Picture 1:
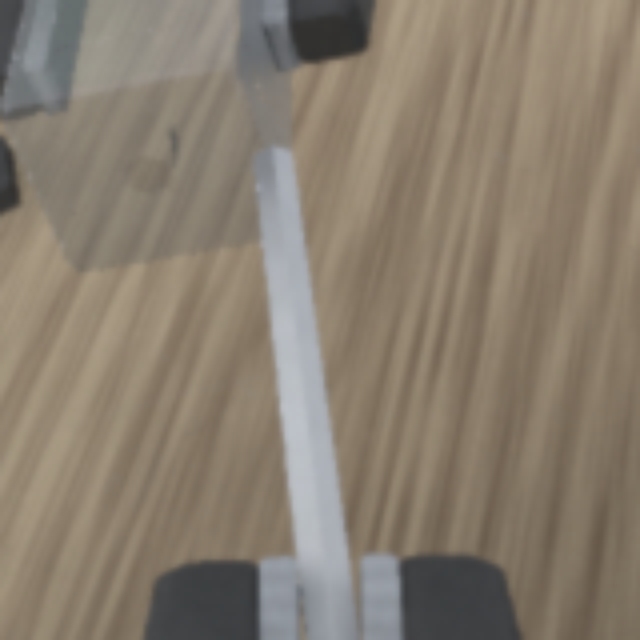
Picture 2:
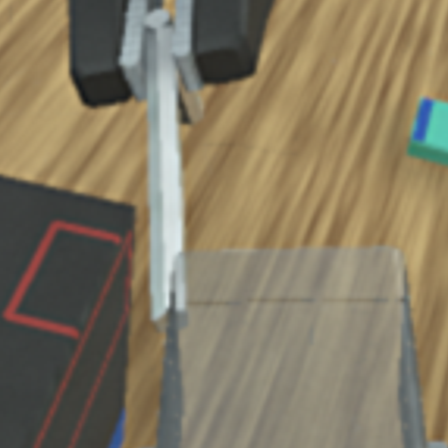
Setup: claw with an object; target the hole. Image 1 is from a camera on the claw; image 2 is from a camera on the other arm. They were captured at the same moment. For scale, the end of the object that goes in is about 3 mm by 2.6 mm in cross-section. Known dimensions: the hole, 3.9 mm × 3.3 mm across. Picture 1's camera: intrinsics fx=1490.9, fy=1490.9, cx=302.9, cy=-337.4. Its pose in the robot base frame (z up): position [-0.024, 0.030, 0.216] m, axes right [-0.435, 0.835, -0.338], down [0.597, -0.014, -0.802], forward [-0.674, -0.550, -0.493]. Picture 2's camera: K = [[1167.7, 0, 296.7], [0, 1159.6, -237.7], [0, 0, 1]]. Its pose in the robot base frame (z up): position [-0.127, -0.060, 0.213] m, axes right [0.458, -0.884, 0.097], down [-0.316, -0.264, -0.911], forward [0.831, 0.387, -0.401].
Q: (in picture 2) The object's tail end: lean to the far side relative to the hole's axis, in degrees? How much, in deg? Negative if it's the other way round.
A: 1
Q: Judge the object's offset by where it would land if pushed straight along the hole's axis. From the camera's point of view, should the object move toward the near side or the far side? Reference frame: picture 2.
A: Toward the near side.
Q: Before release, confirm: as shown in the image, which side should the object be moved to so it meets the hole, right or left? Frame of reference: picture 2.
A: Right
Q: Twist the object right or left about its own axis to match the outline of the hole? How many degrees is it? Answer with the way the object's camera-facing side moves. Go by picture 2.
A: Unclear from this view: somewhere between 4° right and 31° right. A closer look or another angle would help.
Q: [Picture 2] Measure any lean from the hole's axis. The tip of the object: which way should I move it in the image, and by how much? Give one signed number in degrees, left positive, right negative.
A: 6°
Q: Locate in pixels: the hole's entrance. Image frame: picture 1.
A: (148, 175)
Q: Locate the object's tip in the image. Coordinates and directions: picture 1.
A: (272, 159)
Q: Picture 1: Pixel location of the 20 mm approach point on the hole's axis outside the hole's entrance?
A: (117, 441)
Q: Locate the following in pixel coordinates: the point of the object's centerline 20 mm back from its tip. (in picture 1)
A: (305, 423)
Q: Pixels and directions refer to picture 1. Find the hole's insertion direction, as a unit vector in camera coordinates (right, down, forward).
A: [0.00, -0.47, 0.88]
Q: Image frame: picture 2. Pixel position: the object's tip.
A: (171, 322)
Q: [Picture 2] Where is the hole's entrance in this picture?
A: (289, 324)
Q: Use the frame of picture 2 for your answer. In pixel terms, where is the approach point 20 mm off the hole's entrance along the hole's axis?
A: (286, 129)
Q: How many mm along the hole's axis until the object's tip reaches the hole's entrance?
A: 0.5 mm
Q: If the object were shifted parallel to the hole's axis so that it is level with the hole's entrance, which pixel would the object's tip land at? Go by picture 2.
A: (170, 328)
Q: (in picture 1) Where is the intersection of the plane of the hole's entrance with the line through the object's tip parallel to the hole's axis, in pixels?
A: (273, 154)
